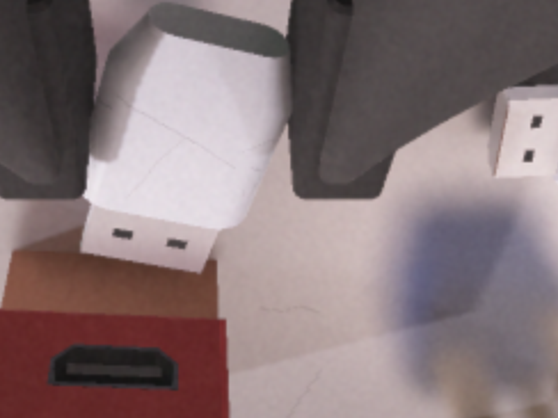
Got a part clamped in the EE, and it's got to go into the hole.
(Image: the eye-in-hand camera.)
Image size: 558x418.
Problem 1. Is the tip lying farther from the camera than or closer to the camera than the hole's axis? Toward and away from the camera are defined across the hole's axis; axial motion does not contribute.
Farther
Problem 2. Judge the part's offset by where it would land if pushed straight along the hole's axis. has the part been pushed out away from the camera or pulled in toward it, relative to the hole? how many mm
pushed out away from the camera, 6.4 mm
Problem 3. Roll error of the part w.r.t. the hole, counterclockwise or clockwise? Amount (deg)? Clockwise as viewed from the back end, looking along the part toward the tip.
0 degrees
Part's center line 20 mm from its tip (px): [187, 120]
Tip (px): [141, 249]
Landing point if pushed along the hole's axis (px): [136, 321]
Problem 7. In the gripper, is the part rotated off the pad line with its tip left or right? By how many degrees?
15 degrees left
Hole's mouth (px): [114, 366]
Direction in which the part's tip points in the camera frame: [-0.28, 0.77, 0.57]
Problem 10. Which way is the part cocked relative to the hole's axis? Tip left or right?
Left
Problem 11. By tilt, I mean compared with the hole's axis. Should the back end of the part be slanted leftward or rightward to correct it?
It should be slanted leftward.
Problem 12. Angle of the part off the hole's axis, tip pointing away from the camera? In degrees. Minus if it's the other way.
-1
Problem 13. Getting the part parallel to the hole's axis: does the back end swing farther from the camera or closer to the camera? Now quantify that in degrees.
1 degree closer
